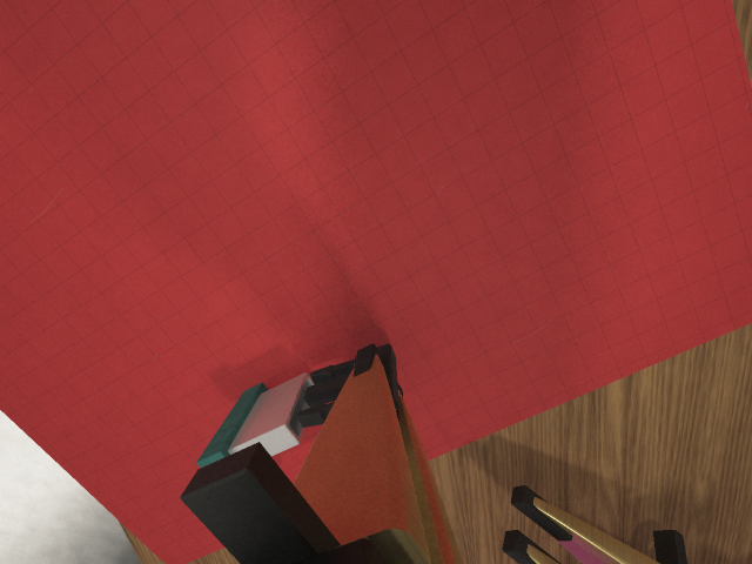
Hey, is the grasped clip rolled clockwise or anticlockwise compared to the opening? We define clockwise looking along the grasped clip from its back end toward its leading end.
Anticlockwise

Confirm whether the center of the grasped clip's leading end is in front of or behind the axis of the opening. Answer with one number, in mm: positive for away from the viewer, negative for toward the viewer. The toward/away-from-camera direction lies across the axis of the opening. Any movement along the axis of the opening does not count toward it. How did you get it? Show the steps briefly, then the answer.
Leading end at (307, 397), opening at (303, 403)
Gap along the axis ≈ 3.7 mm
Pushed straight in, it lands at (301, 400)
Its miss has a component of 1.6 px toward the viewer
Scale that way ≈ 1.09 px/mm
Offset = 1.6 / 1.09 = 1.5 mm
=> -1.5

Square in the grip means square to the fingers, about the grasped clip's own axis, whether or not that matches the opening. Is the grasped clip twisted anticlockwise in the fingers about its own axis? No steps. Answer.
Yes

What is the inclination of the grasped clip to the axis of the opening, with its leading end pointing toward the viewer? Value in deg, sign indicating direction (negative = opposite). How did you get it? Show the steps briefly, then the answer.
Leading end at (307, 397)
30 mm back along its center line: (367, 380)
If it were straight, that would be at (363, 371)
The difference has a component of 1.5 px away from the viewer
At about 0.7 px/mm, that's 1.5 / 0.7 = 2.1 mm
Its back end leans asin(2.1 / 30) = 4° that way, so its leading end points toward the viewer
=> 4

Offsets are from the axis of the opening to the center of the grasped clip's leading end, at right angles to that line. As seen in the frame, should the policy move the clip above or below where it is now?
Below

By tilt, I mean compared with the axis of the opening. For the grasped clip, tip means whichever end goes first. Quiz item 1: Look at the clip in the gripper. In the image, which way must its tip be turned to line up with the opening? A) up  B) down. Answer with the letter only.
B

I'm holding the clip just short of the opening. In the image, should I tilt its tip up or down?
Down
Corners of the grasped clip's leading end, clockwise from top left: (311, 371), (316, 381), (303, 428), (296, 416)
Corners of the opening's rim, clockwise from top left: (307, 375), (315, 387), (298, 438), (288, 424)
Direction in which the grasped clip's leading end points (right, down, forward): [-0.94, 0.31, 0.13]
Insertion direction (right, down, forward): [-0.87, 0.45, 0.17]
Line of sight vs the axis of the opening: 61°
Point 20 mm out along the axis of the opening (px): (339, 386)
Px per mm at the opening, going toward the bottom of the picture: 2.2
